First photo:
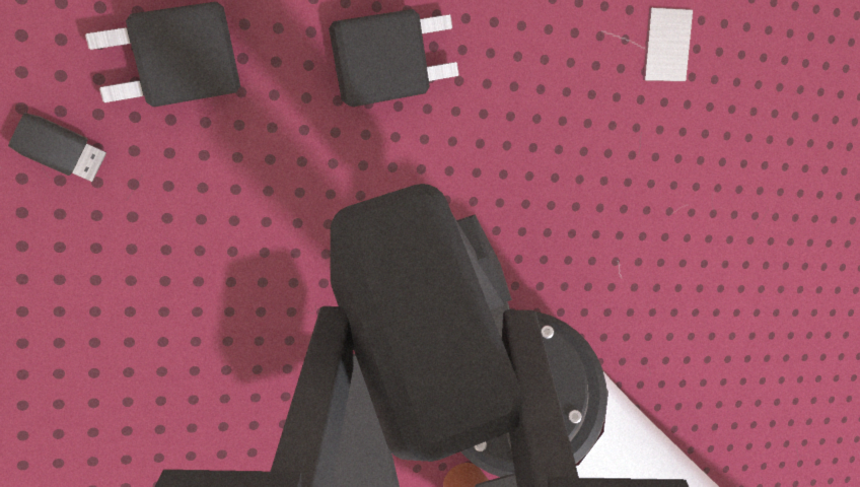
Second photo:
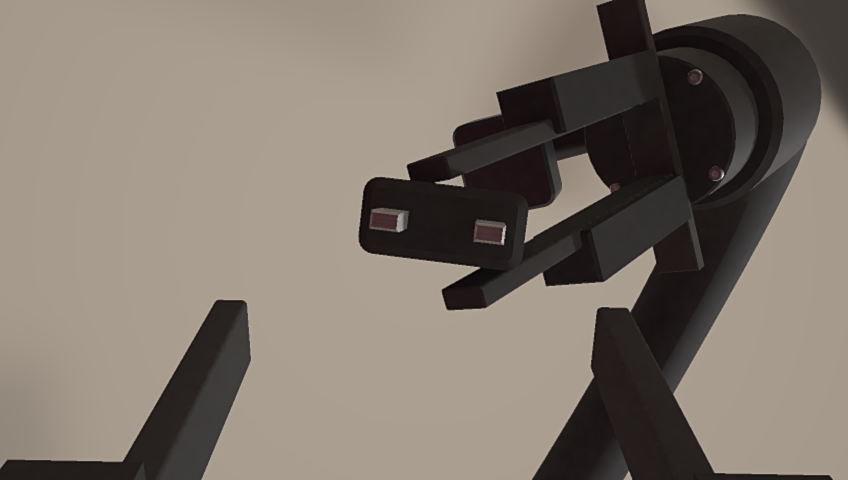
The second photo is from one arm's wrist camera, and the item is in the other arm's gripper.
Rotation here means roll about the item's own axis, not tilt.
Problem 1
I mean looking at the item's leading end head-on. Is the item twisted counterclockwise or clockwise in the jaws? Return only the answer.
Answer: Clockwise
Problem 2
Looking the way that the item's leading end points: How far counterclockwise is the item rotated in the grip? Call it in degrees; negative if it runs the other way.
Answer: 22
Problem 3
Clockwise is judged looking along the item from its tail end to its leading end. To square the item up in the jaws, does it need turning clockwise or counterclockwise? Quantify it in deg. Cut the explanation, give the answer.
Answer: 22° clockwise
